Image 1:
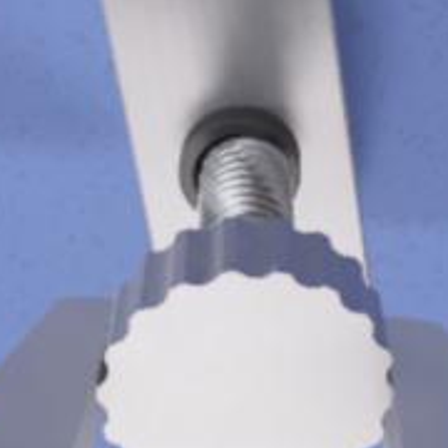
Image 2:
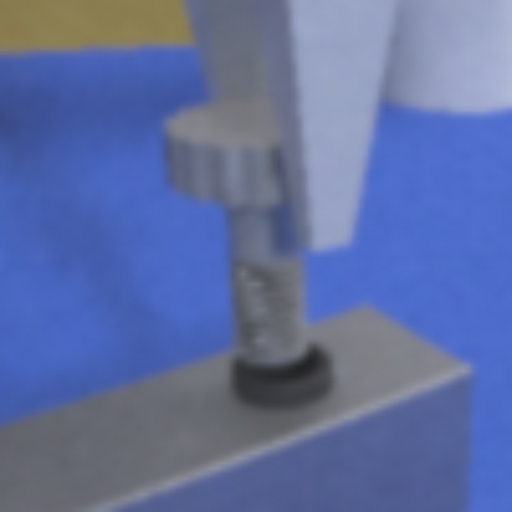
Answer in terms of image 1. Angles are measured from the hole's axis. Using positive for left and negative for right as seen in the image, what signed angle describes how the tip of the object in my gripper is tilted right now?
2°
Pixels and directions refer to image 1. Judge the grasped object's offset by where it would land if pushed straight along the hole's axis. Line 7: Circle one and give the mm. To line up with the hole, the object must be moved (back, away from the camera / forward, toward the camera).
Back, away from the camera, 1.6 mm
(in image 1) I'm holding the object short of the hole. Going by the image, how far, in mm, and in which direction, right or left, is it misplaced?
0.8 mm, right
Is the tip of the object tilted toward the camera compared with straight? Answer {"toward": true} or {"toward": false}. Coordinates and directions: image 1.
{"toward": true}
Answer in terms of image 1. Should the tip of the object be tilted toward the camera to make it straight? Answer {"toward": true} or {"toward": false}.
{"toward": false}
